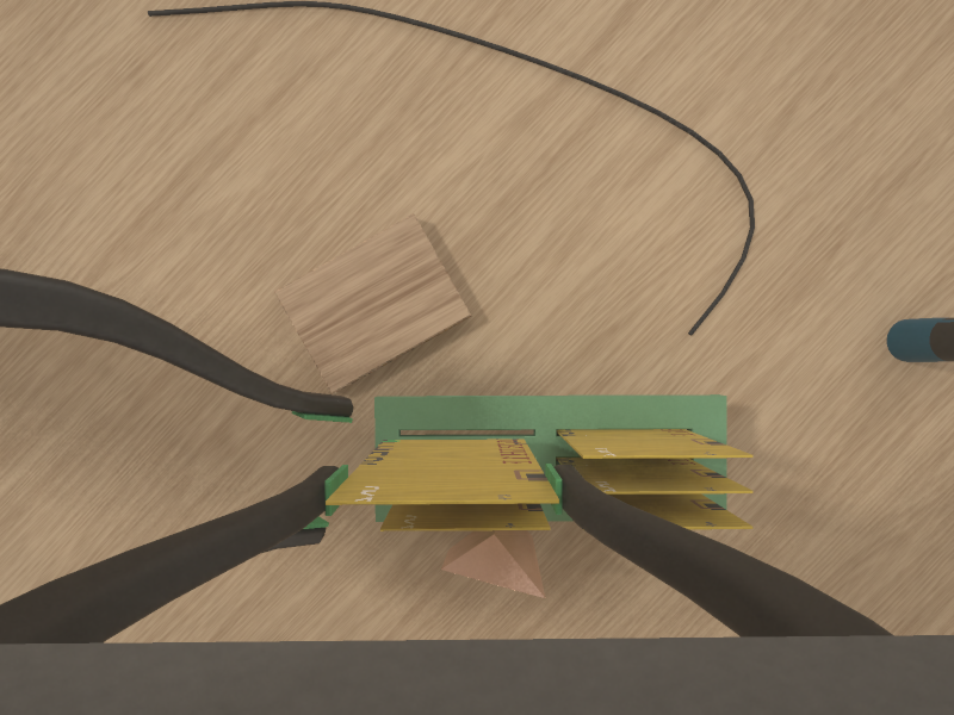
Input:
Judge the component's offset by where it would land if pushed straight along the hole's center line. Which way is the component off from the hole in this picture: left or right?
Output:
left
